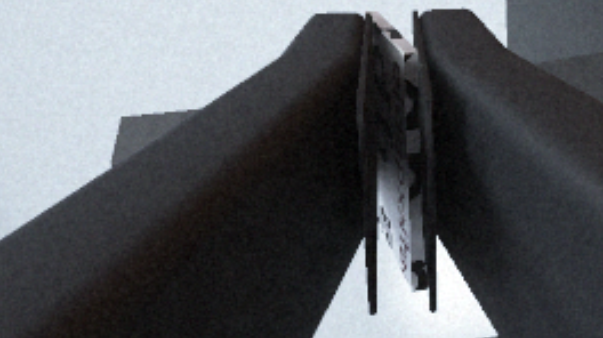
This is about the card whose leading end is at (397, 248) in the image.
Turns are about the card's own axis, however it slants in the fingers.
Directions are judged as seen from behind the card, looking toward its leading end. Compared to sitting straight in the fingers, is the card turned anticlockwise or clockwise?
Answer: anticlockwise
